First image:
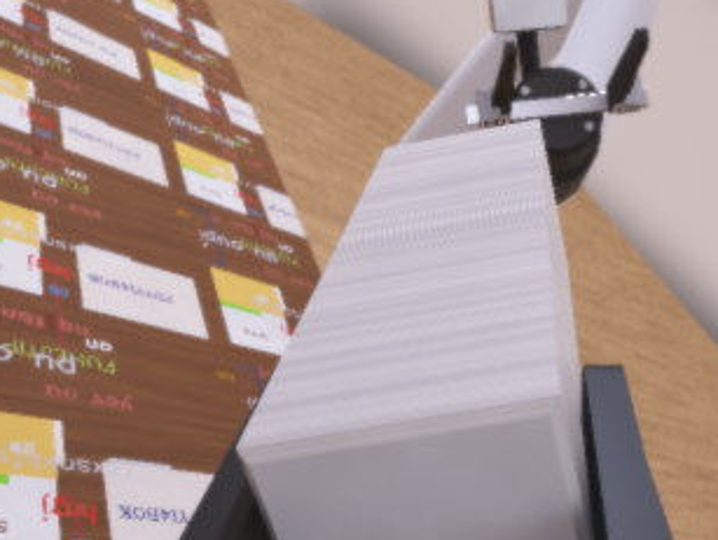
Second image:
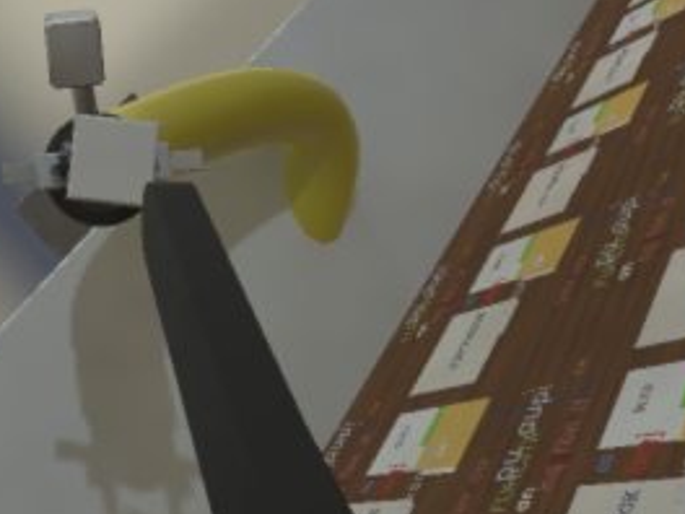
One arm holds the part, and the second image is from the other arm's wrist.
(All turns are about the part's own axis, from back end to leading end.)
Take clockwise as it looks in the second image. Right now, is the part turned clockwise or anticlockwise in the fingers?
Clockwise
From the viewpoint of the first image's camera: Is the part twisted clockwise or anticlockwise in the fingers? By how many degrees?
Anticlockwise, 11°
